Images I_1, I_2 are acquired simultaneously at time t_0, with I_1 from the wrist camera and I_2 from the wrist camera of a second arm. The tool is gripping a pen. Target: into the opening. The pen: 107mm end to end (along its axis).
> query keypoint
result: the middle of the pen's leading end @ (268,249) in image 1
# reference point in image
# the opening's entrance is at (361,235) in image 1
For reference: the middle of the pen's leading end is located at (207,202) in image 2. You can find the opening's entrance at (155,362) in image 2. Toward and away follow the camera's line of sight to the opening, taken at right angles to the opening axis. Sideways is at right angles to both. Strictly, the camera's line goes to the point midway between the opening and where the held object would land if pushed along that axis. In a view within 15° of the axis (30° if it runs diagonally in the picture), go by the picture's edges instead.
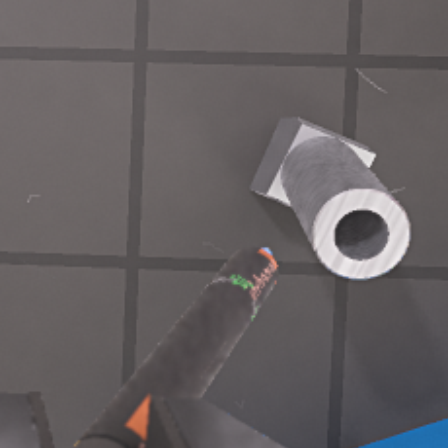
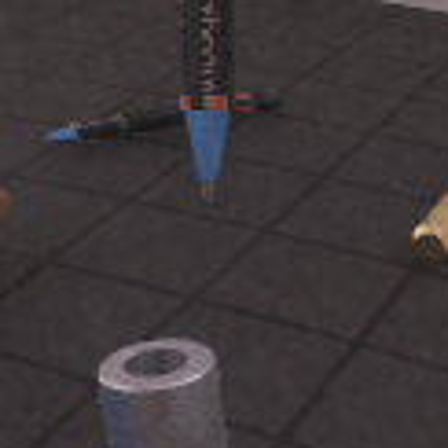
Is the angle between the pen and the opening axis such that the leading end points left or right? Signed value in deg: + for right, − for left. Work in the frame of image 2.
-9
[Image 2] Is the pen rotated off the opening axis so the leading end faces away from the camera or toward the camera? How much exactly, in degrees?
14 degrees toward
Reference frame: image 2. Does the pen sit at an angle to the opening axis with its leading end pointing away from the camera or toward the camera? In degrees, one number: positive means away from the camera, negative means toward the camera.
-14
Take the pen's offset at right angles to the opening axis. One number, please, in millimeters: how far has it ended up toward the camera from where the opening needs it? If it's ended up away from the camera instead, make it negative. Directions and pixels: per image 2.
-15.5 mm
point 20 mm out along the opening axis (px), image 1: (381,265)
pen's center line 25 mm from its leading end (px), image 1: (239,288)
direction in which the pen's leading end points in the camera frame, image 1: [0.42, -0.22, 0.88]
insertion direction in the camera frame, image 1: [0.15, -0.25, 0.96]
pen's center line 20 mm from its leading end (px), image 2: (207,74)
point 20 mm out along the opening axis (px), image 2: (135,235)
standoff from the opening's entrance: 18.9 mm
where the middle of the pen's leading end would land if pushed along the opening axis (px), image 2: (222,314)
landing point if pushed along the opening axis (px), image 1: (257,222)
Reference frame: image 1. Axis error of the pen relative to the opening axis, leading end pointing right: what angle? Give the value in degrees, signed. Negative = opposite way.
14
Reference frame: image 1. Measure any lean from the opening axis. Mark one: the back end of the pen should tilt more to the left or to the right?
right
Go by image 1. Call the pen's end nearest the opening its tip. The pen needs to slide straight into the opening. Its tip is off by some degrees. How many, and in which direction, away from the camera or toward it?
9 degrees, away from the camera.
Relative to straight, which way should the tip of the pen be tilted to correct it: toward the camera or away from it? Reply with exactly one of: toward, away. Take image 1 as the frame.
toward
